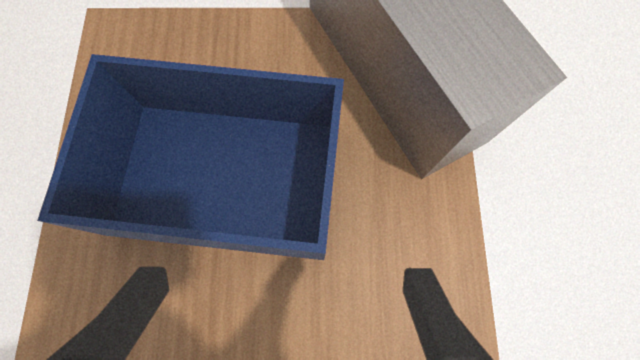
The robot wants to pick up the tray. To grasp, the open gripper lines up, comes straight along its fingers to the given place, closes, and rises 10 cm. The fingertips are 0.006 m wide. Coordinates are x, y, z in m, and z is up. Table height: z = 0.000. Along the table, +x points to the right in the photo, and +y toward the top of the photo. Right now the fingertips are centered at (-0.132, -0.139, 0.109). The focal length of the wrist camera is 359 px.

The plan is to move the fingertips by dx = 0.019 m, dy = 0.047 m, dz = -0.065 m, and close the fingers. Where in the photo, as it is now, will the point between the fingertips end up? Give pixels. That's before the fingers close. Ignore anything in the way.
(337, 184)

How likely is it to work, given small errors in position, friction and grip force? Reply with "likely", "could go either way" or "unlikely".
likely

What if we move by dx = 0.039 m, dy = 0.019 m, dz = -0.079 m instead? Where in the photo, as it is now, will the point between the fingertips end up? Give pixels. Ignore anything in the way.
(374, 242)

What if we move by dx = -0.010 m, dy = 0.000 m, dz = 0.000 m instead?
(251, 279)

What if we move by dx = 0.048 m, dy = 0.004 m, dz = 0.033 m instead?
(496, 258)
